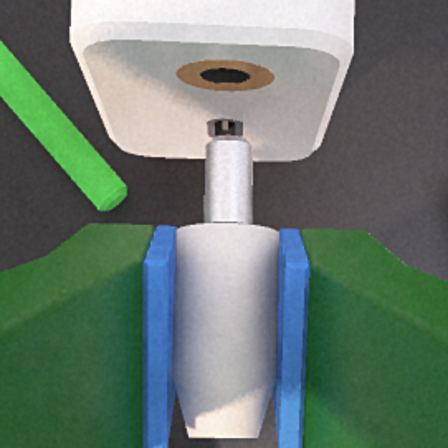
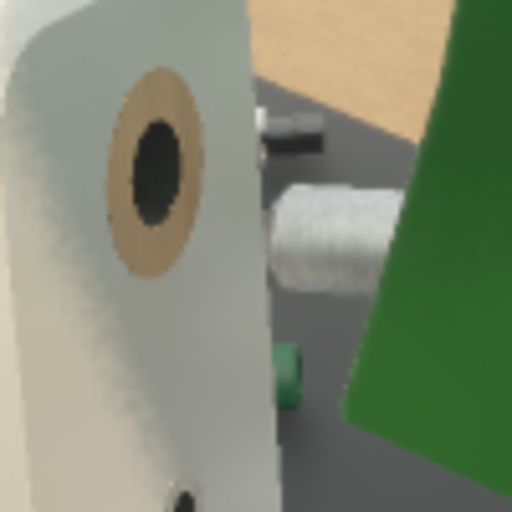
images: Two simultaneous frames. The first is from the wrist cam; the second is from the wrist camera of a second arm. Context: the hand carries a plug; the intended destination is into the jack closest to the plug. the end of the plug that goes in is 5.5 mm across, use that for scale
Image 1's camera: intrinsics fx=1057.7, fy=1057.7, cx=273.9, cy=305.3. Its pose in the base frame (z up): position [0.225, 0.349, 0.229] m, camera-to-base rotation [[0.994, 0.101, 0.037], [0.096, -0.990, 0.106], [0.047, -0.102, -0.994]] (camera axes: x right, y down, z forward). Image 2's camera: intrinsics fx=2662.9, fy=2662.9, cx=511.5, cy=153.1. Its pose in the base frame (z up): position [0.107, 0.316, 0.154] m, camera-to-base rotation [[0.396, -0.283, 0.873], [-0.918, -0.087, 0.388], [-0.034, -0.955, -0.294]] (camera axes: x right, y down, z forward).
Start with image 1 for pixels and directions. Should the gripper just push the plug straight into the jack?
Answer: No. Shift the plug 0.07 cm left and 0.32 cm to the near side. Then push it straight in.
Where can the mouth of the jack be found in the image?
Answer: (225, 75)
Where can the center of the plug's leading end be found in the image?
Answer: (229, 139)
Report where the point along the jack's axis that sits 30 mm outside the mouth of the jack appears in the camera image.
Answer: (216, 339)
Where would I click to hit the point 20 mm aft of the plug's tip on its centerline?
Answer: (226, 310)
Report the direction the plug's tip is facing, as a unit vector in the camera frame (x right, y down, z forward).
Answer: [0.02, -0.99, 0.12]
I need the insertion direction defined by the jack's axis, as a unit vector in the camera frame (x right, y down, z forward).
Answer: [0.03, -0.99, 0.10]
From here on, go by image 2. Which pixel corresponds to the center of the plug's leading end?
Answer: (279, 236)
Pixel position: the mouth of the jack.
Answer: (156, 173)
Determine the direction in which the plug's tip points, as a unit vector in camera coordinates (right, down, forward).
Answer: [-0.95, -0.05, 0.32]
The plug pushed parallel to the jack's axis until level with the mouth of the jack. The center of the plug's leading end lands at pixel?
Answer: (166, 227)
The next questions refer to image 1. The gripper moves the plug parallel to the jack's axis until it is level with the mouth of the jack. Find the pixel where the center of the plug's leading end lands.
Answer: (231, 84)
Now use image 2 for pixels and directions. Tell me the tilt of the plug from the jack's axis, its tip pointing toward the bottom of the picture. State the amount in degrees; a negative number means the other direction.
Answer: 0.9
